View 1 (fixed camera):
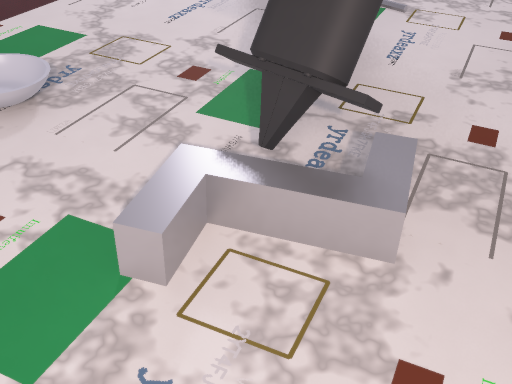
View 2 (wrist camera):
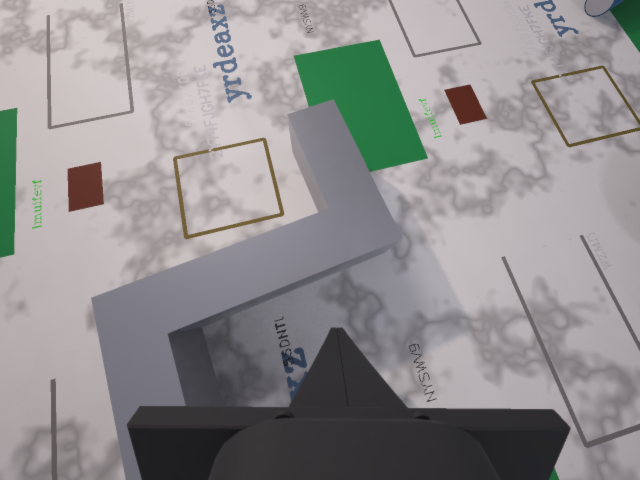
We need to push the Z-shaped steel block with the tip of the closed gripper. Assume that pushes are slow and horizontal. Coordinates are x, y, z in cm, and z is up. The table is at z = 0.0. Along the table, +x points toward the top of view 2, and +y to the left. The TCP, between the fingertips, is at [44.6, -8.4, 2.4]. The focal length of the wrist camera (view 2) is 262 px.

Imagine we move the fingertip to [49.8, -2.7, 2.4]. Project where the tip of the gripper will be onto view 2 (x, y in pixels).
[218, 223]

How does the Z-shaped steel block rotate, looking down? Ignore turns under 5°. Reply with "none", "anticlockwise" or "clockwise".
anticlockwise
